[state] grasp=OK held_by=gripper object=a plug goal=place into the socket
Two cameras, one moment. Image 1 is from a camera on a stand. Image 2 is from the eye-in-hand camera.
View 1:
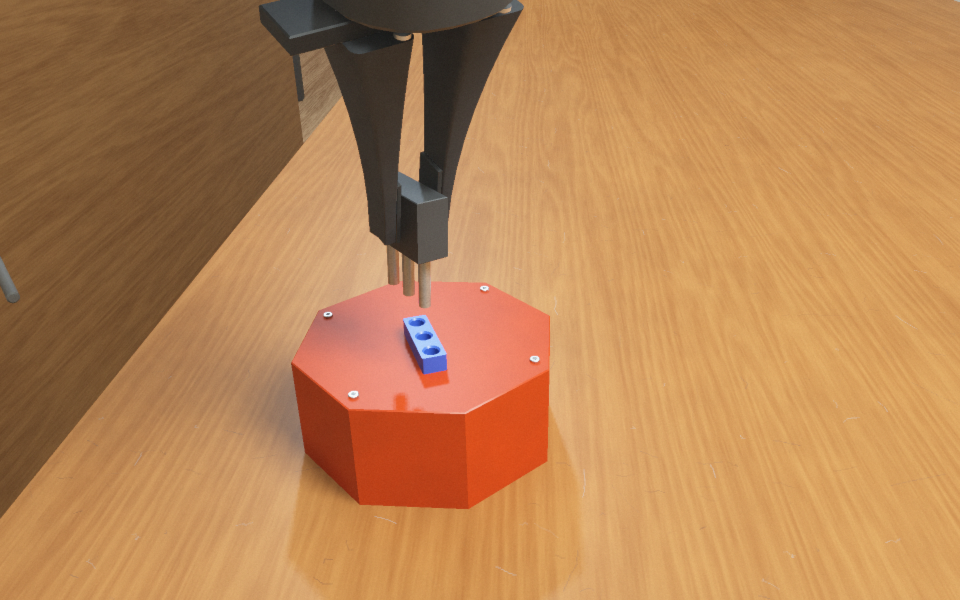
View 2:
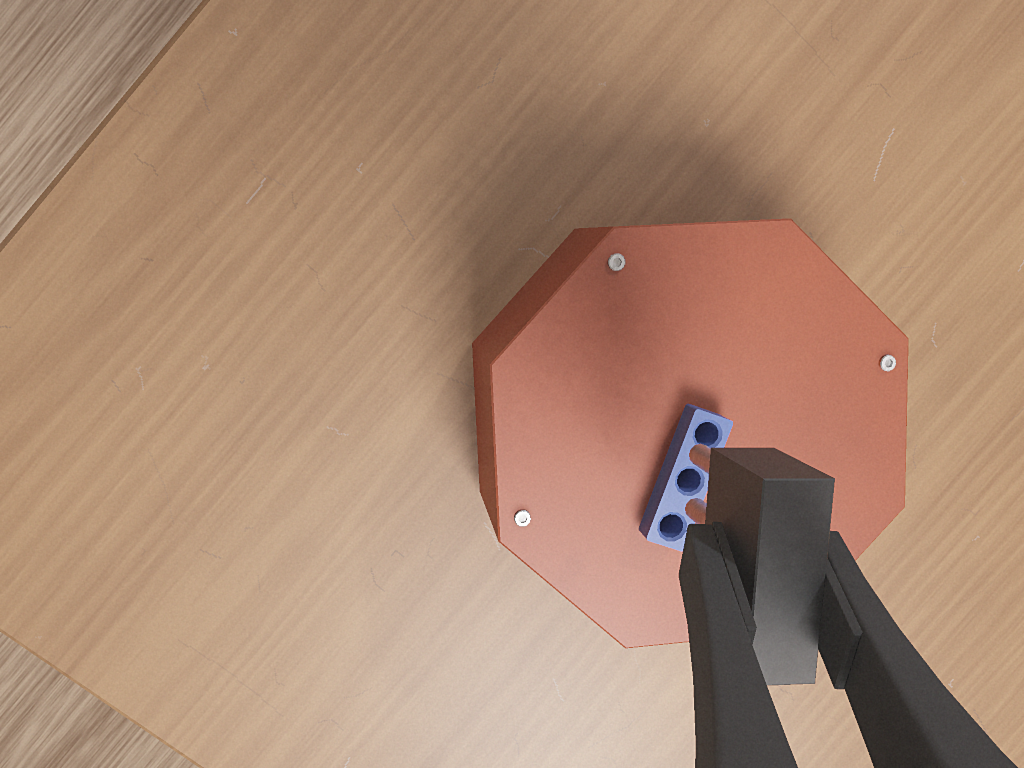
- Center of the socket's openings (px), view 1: (423, 335)
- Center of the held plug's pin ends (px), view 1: (409, 293)
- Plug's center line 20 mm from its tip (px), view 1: (407, 247)
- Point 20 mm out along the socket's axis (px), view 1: (421, 293)
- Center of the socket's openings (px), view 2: (689, 481)
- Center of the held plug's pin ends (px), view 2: (695, 508)
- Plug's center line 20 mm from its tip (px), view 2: (731, 537)
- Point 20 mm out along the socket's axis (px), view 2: (718, 504)
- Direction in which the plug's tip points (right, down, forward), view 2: [-0.17, -0.16, 0.97]
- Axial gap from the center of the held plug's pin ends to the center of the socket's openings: 21.8 mm
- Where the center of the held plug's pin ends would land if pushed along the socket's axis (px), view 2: (665, 482)
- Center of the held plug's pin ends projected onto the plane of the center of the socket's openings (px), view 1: (412, 340)
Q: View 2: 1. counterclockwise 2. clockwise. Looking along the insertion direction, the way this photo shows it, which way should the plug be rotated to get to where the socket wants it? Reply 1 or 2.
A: 2
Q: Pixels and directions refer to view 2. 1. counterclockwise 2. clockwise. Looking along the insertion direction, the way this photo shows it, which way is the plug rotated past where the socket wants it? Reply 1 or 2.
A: 1
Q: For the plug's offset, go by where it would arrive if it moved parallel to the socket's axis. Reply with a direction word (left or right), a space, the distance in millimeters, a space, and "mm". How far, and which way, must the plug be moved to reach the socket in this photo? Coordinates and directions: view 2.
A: right 5.9 mm
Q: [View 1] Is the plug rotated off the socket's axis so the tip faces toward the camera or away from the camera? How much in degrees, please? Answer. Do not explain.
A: 1° toward
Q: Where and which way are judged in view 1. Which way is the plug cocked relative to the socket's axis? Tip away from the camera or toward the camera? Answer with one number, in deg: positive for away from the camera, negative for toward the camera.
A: -1
